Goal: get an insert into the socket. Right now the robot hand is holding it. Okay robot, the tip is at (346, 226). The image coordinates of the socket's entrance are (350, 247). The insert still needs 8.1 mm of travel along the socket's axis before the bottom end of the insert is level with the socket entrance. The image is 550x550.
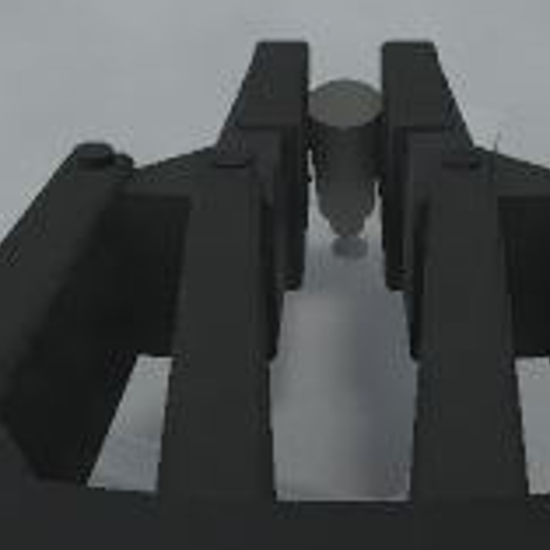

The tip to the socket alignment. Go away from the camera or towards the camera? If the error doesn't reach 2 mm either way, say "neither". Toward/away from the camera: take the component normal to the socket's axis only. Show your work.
Tip at (346, 226), socket at (350, 247)
Gap along the axis ≈ 8.1 mm
Pushed straight in, it lands at (345, 260)
Its miss has a component of 13.0 px towards the camera
Scale that way ≈ 4.11 px/mm
Offset = 13.0 / 4.11 = 3.2 mm
=> away
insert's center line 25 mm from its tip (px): (344, 110)
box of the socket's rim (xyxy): [331, 235, 368, 260]
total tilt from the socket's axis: 3°
